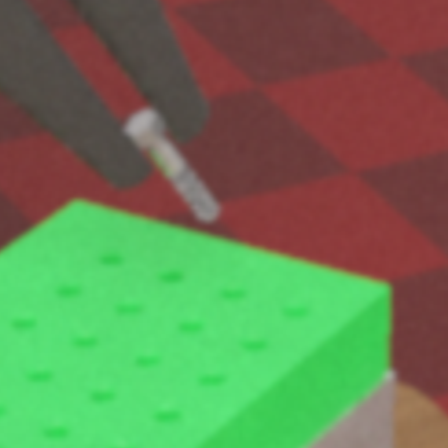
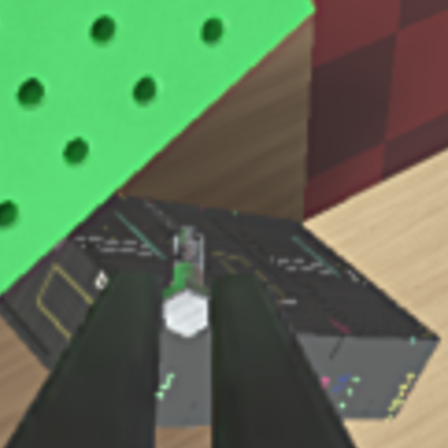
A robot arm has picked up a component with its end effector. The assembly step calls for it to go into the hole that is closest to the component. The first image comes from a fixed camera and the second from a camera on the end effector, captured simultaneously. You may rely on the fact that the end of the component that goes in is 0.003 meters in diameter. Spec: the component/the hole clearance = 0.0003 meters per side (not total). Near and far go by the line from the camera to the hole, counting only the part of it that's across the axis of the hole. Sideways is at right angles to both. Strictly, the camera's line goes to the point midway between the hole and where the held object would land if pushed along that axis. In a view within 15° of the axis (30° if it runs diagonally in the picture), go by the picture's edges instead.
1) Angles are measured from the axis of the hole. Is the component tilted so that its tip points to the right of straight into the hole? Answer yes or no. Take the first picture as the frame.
yes
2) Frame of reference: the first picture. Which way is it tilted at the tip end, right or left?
right
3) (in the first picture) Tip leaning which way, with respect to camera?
Away from the camera.
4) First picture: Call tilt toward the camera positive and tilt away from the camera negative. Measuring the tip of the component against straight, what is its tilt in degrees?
-8°
